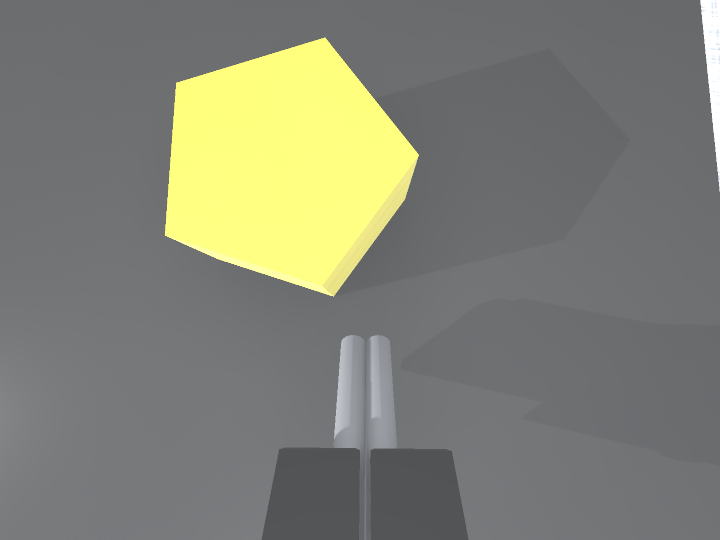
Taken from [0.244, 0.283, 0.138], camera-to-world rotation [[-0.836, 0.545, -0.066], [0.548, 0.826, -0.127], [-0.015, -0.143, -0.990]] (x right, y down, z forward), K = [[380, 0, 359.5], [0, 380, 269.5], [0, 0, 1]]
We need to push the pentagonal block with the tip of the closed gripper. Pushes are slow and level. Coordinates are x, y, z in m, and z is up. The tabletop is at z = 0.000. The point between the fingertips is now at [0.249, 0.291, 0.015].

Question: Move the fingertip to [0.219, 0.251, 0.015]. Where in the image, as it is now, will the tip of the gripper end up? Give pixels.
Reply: [375, 204]

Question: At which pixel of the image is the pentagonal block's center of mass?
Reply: [293, 181]

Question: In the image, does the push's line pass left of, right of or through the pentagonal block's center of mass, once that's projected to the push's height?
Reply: Right of it

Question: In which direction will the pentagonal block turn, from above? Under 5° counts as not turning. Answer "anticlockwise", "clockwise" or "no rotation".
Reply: anticlockwise

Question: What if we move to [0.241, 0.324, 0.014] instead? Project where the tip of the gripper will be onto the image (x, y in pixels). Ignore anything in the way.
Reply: [445, 433]

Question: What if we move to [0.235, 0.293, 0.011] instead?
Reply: [405, 337]

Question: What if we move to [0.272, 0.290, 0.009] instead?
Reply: [305, 390]
